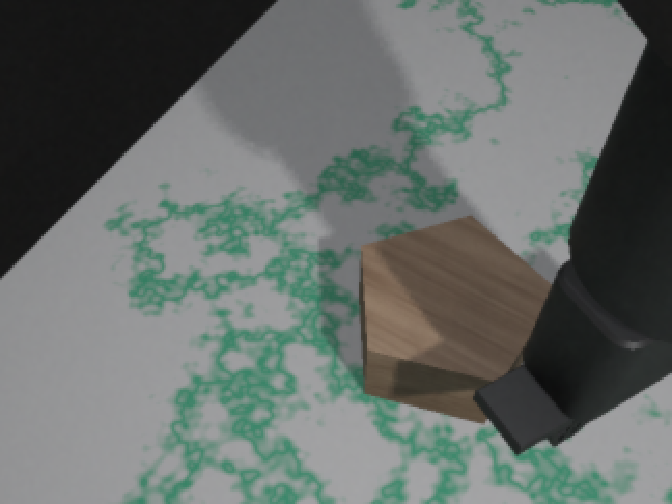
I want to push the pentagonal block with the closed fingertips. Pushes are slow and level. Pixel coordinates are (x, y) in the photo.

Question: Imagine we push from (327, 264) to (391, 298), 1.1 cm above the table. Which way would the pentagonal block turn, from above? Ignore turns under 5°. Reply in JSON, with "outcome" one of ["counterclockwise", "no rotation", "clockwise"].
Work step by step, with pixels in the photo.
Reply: In the photo, it goes mostly right.
The center of mass is at (445, 317). Projected to the push's height, it's at (443, 326).
The push's line passes through the center of mass.
Pushing right, through the center of mass, slides it with almost no turn.
Answer: {"outcome": "no rotation"}
